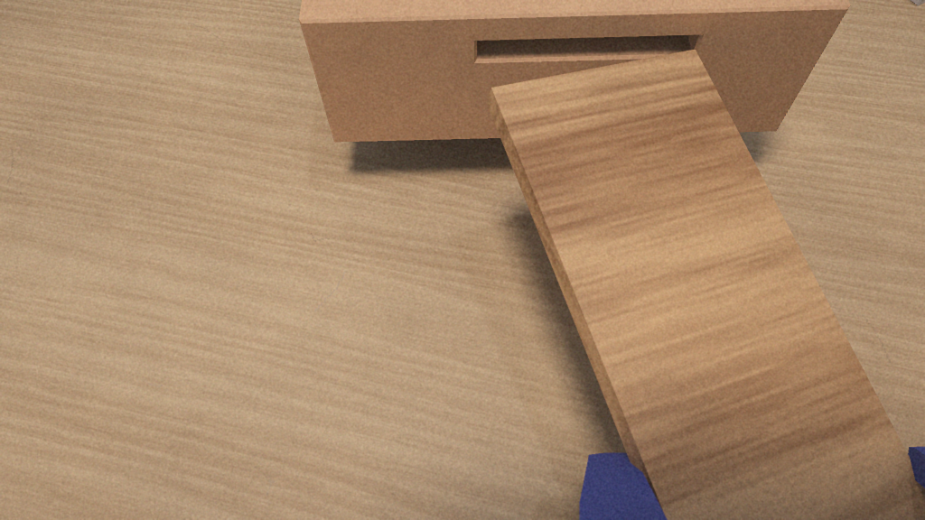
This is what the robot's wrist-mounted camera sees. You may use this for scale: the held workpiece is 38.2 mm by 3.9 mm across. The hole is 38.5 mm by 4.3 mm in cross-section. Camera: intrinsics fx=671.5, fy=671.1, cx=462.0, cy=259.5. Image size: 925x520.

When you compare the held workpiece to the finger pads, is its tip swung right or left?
left

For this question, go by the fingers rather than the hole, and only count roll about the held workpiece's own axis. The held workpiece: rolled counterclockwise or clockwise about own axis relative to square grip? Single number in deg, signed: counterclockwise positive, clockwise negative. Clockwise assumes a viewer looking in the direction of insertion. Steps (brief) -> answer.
Across its tip, its midline runs from (488, 94) to (689, 55)
Square in the fingers, that would run from (485, 107) to (698, 41)
So it's rolled about 12° clockwise
Answer: -12

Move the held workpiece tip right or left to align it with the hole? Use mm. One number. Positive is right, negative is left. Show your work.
Tip at (593, 74), hole at (586, 49)
Gap along the axis ≈ 8.3 mm
Pushed straight in, it lands at (588, 38)
Its miss has a component of 3.2 px right
Scale that way ≈ 5.9 px/mm
Offset = 3.2 / 5.9 = 0.5 mm
Answer: -0.5

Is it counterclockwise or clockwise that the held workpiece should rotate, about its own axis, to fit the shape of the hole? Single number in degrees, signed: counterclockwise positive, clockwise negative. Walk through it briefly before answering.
Across its tip, its midline runs from (488, 94) to (689, 55)
Matched to the hole, that would run from (485, 105) to (697, 43)
So it's rolled about 10° clockwise
Answer: +10

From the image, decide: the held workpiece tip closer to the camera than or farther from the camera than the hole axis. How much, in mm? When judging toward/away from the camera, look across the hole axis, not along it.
2.3 mm closer

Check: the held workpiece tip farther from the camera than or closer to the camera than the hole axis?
closer

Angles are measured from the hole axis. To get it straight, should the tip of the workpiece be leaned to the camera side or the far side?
Lean it 16° to the far side.

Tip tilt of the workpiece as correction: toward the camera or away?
As correction, the tip should be tilted 16° away from the camera.
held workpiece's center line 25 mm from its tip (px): (654, 205)
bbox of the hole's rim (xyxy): [477, 36, 699, 61]
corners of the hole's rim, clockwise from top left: (477, 42), (699, 36), (693, 55), (477, 61)
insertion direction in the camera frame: [-0.02, -0.87, 0.49]
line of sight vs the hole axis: 44°
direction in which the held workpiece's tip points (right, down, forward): [-0.32, -0.90, 0.29]
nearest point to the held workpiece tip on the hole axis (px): (591, 84)
